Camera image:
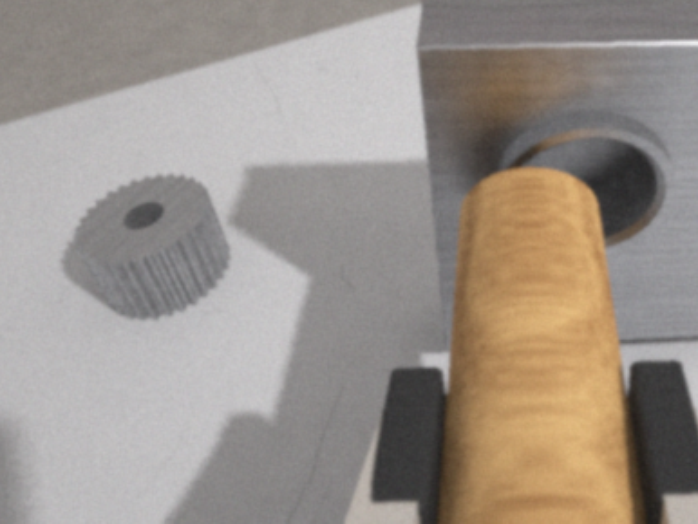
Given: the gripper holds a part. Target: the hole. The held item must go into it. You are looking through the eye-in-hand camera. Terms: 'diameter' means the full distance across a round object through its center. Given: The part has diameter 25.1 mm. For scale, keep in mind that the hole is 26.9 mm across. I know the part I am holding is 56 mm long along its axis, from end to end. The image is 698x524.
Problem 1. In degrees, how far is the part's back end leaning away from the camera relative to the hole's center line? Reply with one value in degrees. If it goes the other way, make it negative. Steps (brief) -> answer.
Tip at (529, 216)
30 mm back along its center line: (535, 378)
If it were straight, that would be at (543, 373)
The difference has a component of 4.4 px farther from the camera
At about 3.8 px/mm, that's 4.4 / 3.8 = 1.2 mm
Its back end leans asin(1.2 / 30) = 2° that way, so its tip points closer to the camera
Answer: 2
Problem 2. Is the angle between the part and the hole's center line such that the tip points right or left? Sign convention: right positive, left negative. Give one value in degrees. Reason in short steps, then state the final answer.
Tip at (529, 216)
30 mm back along its center line: (535, 378)
If it were straight, that would be at (543, 373)
The difference has a component of 8.8 px left
At about 6.98 px/mm, that's 8.8 / 6.98 = 1.3 mm
Its back end leans asin(1.3 / 30) = 2° that way, so its tip points right
Answer: 2
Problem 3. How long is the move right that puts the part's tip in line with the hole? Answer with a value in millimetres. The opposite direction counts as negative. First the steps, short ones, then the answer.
Tip at (529, 216), hole at (586, 198)
Gap along the axis ≈ 2.6 mm
Pushed straight in, it lands at (528, 205)
Its miss has a component of 58.5 px left
Scale that way ≈ 5.44 px/mm
Offset = 58.5 / 5.44 = 10.8 mm
Answer: 10.8
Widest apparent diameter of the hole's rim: 146 px
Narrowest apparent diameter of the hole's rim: 102 px
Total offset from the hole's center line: 10.8 mm
